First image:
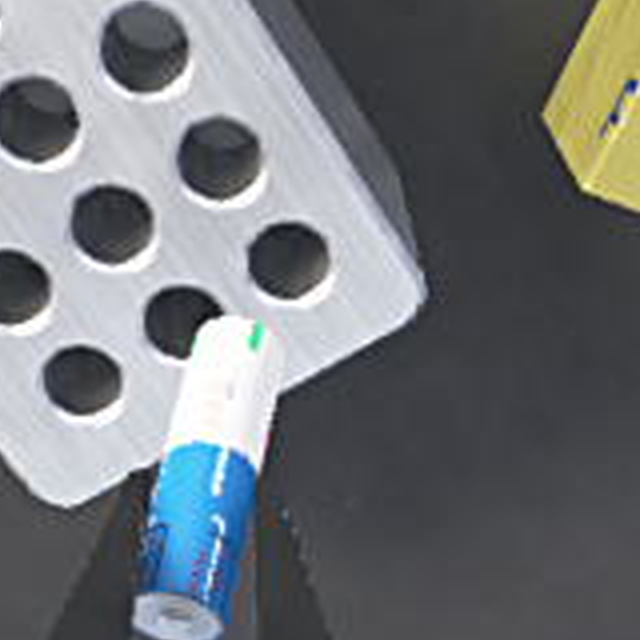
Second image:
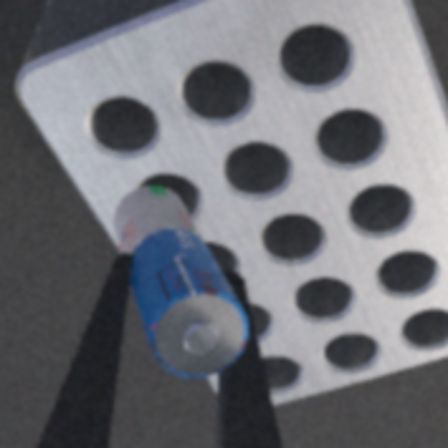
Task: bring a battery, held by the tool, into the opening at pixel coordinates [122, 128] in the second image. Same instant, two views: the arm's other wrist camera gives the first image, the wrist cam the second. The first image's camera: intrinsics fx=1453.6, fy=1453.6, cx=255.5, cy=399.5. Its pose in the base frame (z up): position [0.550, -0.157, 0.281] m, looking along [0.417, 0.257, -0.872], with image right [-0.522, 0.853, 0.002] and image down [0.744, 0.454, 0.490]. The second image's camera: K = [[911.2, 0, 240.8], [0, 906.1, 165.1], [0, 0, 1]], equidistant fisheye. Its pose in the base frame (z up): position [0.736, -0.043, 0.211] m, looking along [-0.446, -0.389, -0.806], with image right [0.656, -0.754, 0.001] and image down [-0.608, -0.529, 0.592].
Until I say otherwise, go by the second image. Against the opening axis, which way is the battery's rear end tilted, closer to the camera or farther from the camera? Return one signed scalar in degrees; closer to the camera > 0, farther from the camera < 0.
22
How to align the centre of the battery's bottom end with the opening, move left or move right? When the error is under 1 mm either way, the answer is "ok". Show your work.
Tip at (149, 220), opening at (122, 128)
Gap along the axis ≈ 30.6 mm
Pushed straight in, it lands at (160, 131)
Its miss has a component of 38.2 px right
Scale that way ≈ 4.56 px/mm
Offset = 38.2 / 4.56 = 8.4 mm
Final answer: Left
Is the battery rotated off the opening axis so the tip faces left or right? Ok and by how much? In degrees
Left, 10°
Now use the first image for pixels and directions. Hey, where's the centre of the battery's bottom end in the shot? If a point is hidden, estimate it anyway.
(240, 347)
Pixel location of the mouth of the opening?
(289, 264)
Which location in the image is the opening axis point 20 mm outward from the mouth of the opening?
(292, 314)
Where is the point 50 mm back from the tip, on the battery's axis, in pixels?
(174, 619)
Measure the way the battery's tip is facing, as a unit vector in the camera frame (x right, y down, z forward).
[0.18, -0.77, 0.62]
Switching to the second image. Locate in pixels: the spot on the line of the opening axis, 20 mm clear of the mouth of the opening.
(112, 183)
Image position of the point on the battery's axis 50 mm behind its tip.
(200, 335)
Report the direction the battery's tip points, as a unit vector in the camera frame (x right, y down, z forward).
[-0.24, -0.27, 0.93]
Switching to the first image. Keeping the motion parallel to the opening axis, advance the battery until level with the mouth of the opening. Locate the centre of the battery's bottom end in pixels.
(241, 267)
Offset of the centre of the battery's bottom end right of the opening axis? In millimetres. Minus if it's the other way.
-8.4
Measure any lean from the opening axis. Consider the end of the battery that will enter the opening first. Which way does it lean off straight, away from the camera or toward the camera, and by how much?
Toward the camera, 22°
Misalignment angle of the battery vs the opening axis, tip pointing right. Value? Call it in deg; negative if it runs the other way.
11
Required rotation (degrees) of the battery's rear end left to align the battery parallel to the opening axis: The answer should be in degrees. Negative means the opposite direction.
-11
